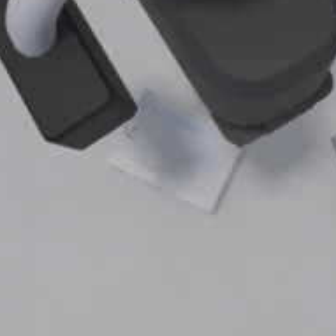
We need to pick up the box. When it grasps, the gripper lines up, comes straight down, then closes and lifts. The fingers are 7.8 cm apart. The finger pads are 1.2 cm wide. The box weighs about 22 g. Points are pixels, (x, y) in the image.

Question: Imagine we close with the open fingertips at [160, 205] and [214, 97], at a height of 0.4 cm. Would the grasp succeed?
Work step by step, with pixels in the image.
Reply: Way in: clear.
The fingers overlap it by 2.0 cm from their tips.
Width at the pads: 5.1 cm
Once gripped, the pads press on it head-on.
Weight: about 22 g
Center of mass: [178, 152], 0.4 cm horizontally from the middle of where it's gripped
The pads can hold that.
Answer: Yes.
